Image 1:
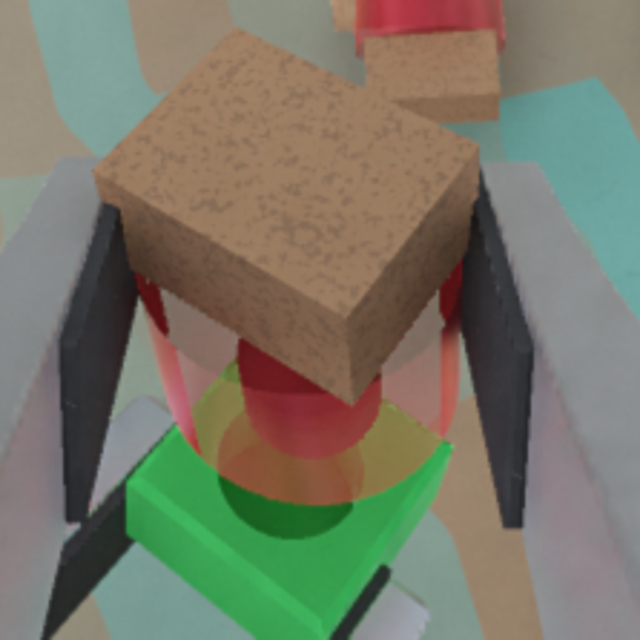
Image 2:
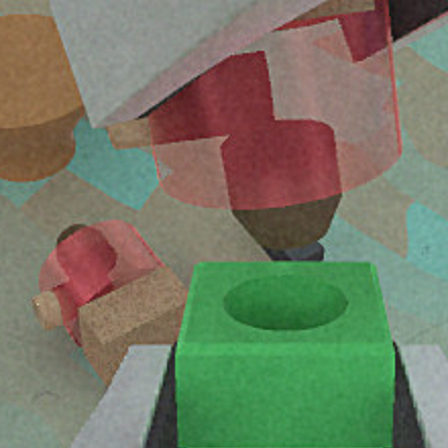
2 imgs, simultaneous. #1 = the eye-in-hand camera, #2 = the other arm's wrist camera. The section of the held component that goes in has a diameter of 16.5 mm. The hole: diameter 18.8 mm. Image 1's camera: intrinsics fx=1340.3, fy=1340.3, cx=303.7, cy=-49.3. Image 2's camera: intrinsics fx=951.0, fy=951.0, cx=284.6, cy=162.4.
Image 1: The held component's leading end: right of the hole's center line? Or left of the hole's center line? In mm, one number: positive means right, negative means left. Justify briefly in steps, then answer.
Tip at (315,415), hole at (290,465)
Gap along the axis ≈ 10.3 mm
Pushed straight in, it lands at (307,454)
Its miss has a component of 14.6 px right
Scale that way ≈ 7.89 px/mm
Offset = 14.6 / 7.89 = 1.9 mm
Answer: 1.9

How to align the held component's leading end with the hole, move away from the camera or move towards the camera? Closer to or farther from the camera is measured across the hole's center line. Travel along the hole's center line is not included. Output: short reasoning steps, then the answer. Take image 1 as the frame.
Image 1: tip at (315,415), hole at (290,465)
Image 2: tip at (291,231), hole at (285,301)
Let g be the gap along the axis, d the offset away from image 1's camera, and s the offset to the right in image 1
s ≈ 1.8 mm
In image 1 it looks 6.2 mm out along the axis: 0.44 g + 0.9 d - 0.01 s = 6.2
In image 2 it looks 10.4 mm out along the axis: 0.9 g + 0.4 d + 0.19 s = 10.4
Solving: g = 10.4 mm, d = 1.8 mm
Answer: towards

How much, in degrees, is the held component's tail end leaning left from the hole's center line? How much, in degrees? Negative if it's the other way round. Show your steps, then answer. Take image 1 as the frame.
Tip at (315,415)
30 mm back along its center line: (299,274)
If it were straight, that would be at (344,277)
The difference has a component of 45.0 px left
At about 9.35 px/mm, that's 45.0 / 9.35 = 4.8 mm
Its tail end leans asin(4.8 / 30) = 9° that way, so its tip points right
Answer: 9
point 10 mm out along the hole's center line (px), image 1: (297,427)
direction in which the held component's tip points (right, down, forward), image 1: [0.07, 0.74, 0.67]
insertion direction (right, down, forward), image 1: [-0.10, 0.73, 0.68]
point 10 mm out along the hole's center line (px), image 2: (285,239)
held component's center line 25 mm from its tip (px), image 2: (266,72)
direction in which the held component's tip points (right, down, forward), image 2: [0.14, 0.91, 0.38]
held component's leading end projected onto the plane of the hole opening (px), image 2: (291,294)
